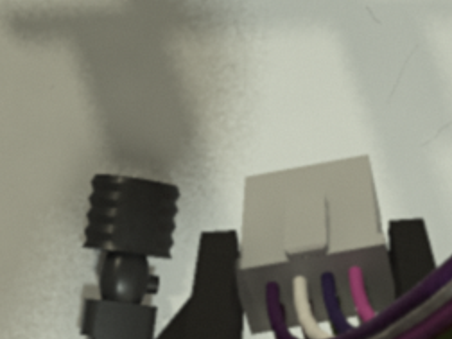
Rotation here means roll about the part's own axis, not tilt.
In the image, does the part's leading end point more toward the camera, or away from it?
away
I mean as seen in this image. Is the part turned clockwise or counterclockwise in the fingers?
counterclockwise
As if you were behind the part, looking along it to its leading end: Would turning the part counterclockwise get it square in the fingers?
no
